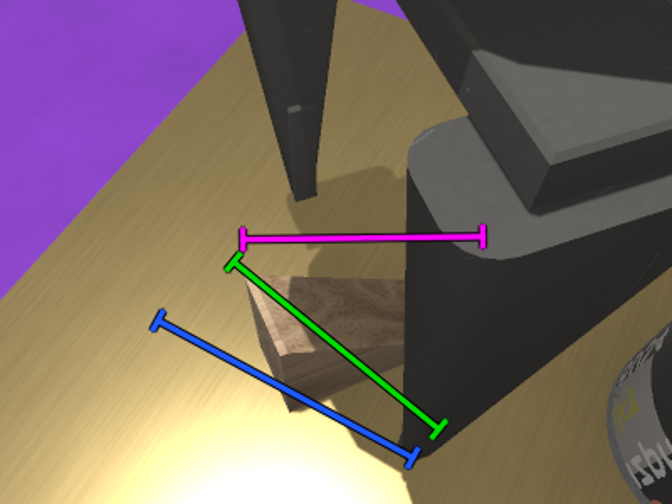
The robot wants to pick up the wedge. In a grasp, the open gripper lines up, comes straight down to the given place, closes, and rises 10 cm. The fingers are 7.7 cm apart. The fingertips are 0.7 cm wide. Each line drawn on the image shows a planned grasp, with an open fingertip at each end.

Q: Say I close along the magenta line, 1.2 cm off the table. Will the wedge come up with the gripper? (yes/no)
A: no
